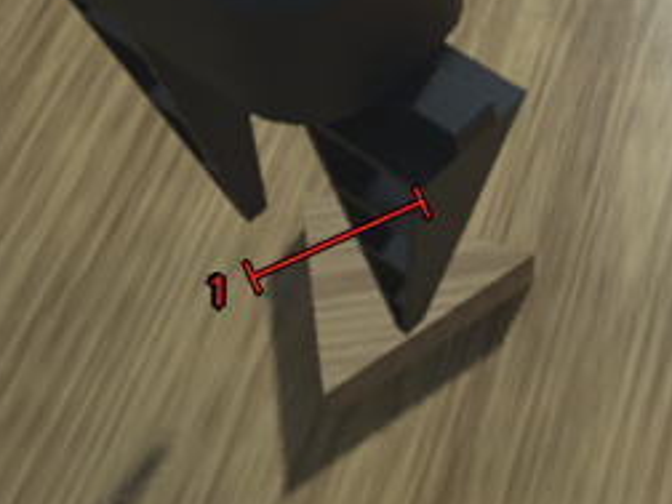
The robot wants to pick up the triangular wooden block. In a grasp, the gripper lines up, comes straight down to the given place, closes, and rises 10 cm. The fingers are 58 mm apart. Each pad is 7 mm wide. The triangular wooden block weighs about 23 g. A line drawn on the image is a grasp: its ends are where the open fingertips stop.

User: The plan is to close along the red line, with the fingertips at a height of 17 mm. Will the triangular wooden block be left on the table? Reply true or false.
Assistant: true
